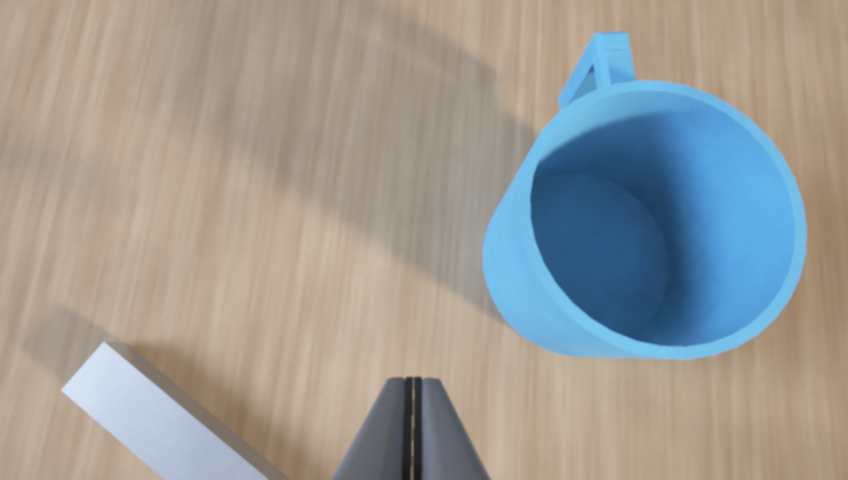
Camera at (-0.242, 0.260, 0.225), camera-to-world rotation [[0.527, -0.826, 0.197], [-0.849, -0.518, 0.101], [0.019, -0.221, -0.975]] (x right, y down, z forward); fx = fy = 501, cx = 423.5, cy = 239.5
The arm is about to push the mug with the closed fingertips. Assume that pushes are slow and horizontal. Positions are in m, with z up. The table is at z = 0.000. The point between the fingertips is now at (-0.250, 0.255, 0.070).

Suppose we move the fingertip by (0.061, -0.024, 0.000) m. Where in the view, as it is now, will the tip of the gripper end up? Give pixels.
(579, 255)

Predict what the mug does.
It slides along with almost no turn.

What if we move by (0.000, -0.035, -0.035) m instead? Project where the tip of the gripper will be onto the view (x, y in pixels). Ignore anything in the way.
(495, 431)

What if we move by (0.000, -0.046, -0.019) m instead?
(533, 457)

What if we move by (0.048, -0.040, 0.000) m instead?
(604, 317)

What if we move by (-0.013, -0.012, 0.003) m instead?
(424, 446)

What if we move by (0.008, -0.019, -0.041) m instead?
(468, 387)

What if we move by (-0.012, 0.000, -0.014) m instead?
(394, 414)

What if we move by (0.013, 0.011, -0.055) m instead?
(408, 333)
